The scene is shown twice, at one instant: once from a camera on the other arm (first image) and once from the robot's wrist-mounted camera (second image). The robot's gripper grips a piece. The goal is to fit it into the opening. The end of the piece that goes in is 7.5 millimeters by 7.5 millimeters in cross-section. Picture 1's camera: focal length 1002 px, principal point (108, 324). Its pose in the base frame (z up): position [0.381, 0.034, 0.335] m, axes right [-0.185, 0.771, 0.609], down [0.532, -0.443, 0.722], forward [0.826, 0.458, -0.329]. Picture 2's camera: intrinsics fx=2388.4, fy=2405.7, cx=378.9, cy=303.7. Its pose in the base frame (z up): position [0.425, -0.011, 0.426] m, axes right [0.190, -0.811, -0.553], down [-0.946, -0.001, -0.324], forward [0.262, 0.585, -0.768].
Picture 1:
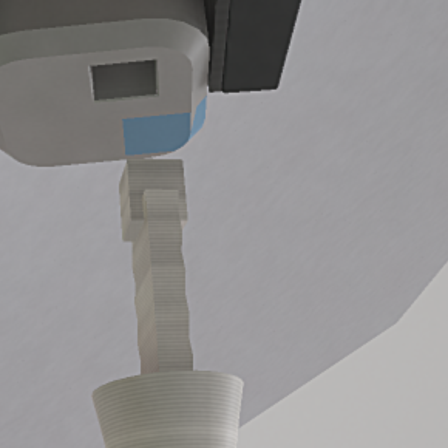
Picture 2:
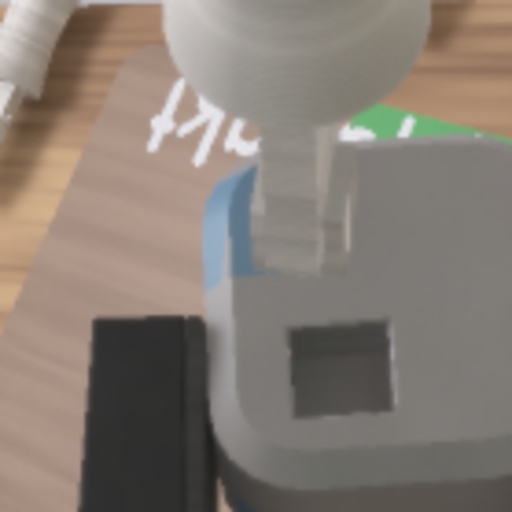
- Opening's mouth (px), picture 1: (124, 81)
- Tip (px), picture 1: (149, 170)
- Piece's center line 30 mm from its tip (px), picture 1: (166, 385)
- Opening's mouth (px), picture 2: (341, 368)
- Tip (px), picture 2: (305, 238)
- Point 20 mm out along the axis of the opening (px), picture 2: (336, 248)
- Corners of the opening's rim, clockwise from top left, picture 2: (288, 326), (388, 320), (395, 410), (293, 417)
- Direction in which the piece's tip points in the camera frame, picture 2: [-0.01, 0.51, 0.86]
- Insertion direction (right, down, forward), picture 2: [0.01, 0.49, 0.87]
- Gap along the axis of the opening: 9.7 mm
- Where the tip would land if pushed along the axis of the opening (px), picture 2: (309, 296)
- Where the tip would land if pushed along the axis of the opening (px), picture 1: (143, 108)
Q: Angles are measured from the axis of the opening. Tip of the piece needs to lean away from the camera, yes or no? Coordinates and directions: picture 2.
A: Yes
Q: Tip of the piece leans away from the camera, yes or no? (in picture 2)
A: No
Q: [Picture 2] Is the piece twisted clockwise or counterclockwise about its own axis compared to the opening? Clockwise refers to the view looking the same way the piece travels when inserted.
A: Clockwise
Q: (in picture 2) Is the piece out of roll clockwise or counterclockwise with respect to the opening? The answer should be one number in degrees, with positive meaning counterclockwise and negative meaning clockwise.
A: -11
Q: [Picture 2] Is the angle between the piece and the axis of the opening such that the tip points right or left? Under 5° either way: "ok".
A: ok
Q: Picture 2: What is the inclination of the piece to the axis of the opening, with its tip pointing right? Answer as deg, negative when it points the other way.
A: -1
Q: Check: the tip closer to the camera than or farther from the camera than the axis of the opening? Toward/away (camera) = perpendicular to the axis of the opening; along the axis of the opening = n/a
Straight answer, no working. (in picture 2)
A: Farther
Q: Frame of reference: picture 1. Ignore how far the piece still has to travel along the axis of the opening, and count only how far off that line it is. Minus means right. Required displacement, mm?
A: 2.2 mm
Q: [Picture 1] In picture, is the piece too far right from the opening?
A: Yes
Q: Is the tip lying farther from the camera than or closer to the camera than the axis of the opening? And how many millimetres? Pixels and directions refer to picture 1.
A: Farther, 7.2 mm
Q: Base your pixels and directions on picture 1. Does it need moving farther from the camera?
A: No.
